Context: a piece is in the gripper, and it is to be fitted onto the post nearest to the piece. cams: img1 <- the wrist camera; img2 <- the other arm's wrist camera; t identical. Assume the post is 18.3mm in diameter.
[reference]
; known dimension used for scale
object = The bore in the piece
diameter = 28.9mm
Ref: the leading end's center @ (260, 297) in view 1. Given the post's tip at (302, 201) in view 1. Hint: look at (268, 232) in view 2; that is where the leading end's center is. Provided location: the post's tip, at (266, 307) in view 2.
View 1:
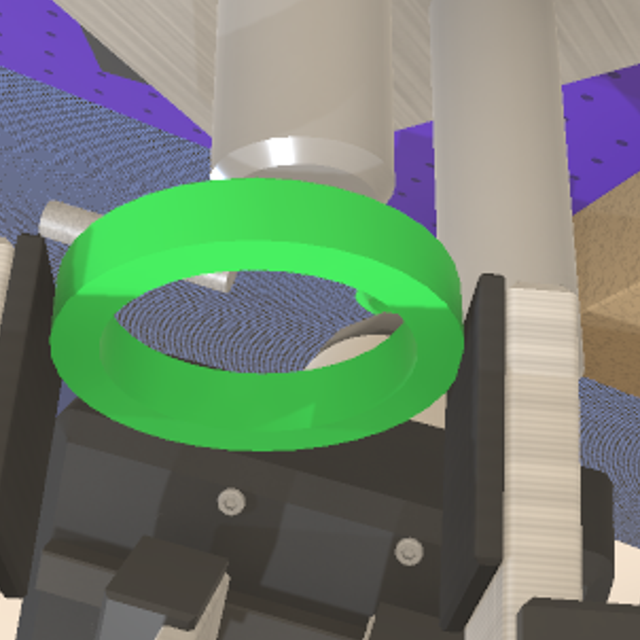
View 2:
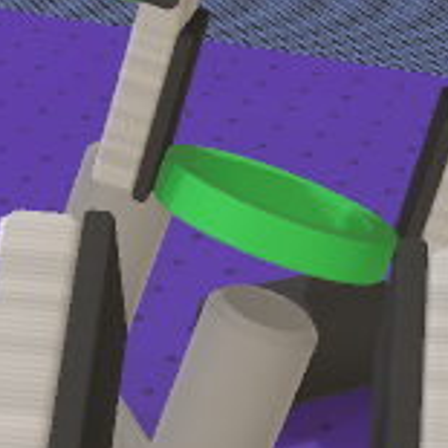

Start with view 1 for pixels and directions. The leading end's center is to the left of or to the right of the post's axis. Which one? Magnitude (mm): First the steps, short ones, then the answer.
Leading end at (260, 297), post at (302, 201)
Gap along the axis ≈ 11.1 mm
Pushed straight on, it lands at (262, 193)
Its miss has a component of 39.6 px left
Scale that way ≈ 10.25 px/mm
Offset = 39.6 / 10.25 = 3.9 mm
So: Left, 3.9 mm
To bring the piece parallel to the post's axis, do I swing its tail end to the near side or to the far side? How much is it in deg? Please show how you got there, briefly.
Leading end at (260, 297)
10 mm back along its center line: (258, 390)
If it were straight, that would be at (257, 396)
The difference has a component of 5.2 px to the near side
At about 4.08 px/mm, that's 5.2 / 4.08 = 1.3 mm
Its tail end leans asin(1.3 / 10) = 7° that way, so its leading end points to the far side
So: Far side, 7 degrees
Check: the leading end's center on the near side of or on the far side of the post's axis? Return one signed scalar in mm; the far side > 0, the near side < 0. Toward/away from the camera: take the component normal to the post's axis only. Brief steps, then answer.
View 1: leading end at (260, 297), post at (302, 201)
View 2: leading end at (268, 232), post at (266, 307)
Let g be the gap along the axis, d the offset away from view 1's camera, and s the offset to the right in view 1
s ≈ -3.9 mm
In view 1 it looks 9.0 mm out along the axis: 0.87 g + 0.48 d + 0.01 s = 9.0
In view 2 it looks 10.7 mm out along the axis: 0.93 g - 0.37 d + 0.03 s = 10.7
Solving: g = 11.1 mm, d = -1.3 mm
So: -1.3
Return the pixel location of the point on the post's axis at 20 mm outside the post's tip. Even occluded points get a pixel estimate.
(300, 391)
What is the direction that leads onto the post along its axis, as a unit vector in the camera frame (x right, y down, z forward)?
[-0.01, -0.89, 0.45]
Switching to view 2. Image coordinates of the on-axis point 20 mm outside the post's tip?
(312, 192)
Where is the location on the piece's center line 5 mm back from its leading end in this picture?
(280, 202)
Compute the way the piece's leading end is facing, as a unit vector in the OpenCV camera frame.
[-0.37, 0.91, 0.19]
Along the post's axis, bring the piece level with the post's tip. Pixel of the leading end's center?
(244, 296)
